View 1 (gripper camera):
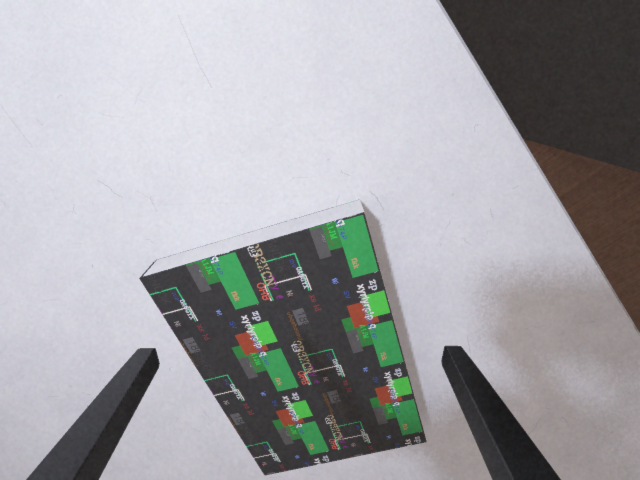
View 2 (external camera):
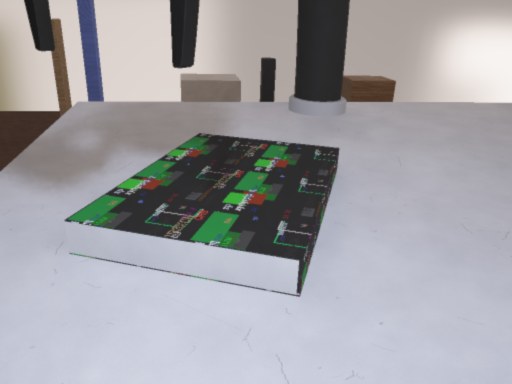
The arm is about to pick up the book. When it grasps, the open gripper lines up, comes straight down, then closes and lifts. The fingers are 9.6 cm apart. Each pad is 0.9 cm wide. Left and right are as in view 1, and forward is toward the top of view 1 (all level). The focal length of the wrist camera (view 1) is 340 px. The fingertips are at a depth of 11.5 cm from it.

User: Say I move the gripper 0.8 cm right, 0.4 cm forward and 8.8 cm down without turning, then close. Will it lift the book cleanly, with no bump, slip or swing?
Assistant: No.

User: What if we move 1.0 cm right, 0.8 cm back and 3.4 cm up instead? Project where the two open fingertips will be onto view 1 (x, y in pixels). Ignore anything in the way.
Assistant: (150, 476) and (521, 471)

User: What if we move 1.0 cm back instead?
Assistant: (163, 377) and (438, 375)

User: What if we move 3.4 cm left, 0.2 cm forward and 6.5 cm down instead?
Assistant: (142, 259) and (332, 258)

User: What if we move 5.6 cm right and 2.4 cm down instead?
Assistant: (323, 310) and (560, 308)
